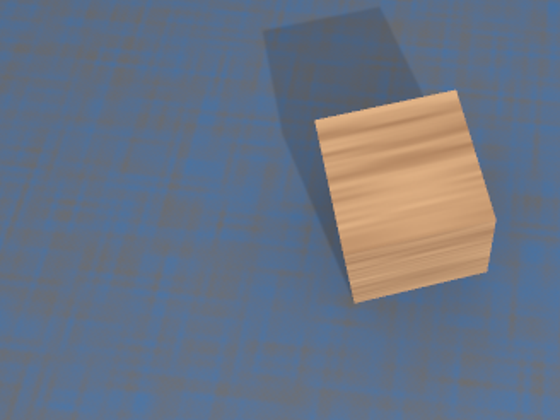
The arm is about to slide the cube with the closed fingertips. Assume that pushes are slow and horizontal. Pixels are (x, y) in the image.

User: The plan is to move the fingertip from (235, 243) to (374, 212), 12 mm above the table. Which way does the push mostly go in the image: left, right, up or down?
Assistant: right

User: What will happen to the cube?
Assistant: It slides along with almost no turn.
